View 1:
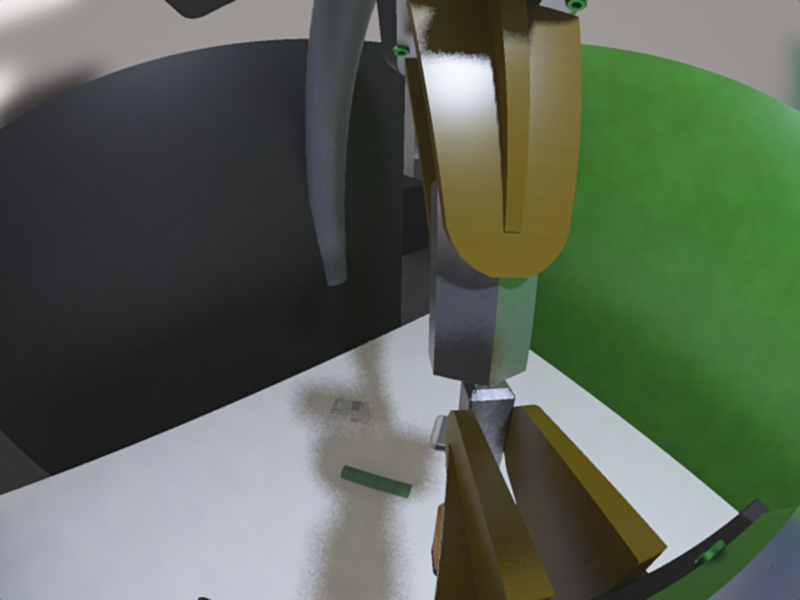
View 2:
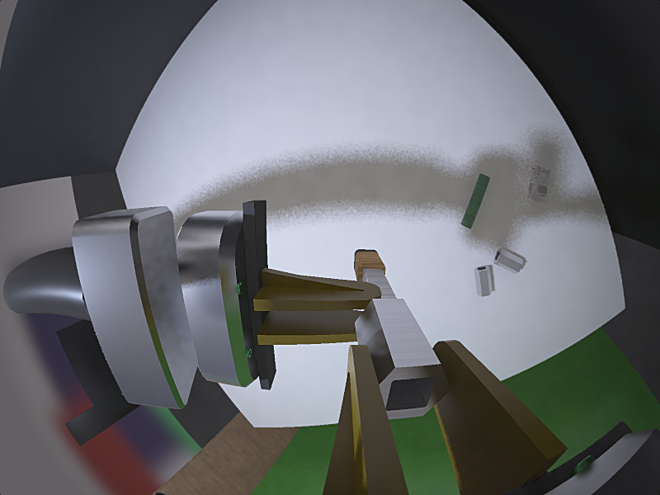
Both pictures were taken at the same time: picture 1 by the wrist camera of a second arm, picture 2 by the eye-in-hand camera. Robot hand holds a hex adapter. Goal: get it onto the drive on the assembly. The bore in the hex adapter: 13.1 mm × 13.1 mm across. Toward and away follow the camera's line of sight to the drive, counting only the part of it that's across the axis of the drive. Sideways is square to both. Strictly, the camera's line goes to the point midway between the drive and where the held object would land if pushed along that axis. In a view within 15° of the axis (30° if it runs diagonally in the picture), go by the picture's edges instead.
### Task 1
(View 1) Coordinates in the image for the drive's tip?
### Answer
(488, 380)
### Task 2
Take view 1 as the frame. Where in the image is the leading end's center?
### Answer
(475, 362)
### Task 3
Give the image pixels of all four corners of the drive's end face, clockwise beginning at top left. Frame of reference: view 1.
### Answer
(465, 372), (501, 371), (512, 389), (473, 391)
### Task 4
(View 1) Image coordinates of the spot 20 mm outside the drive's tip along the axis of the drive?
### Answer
(496, 309)
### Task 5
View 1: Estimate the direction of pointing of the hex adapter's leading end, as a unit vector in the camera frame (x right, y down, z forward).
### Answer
[0.00, 0.97, 0.24]
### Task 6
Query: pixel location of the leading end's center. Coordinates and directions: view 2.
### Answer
(384, 322)
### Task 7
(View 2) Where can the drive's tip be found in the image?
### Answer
(388, 323)
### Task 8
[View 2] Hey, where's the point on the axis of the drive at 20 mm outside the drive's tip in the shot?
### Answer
(397, 349)
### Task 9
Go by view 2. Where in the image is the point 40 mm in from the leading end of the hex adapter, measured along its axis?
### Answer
(409, 389)
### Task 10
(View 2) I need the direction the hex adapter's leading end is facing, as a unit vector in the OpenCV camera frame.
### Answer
[0.01, -0.24, 0.97]
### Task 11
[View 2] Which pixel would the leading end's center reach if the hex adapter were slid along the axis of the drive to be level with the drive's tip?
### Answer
(382, 313)
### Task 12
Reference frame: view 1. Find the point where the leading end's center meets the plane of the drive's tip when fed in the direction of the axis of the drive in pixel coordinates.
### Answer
(472, 388)
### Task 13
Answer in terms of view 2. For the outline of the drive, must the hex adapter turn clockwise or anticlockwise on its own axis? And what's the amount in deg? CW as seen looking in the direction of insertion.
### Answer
0 degrees
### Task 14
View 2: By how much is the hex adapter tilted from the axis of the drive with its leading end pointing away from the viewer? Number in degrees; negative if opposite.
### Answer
0
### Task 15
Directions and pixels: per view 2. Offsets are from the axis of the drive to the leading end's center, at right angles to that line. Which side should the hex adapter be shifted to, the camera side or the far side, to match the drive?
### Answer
The far side, 6.4 mm.
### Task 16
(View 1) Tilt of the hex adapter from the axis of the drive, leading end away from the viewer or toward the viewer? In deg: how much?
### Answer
toward, 1 degree
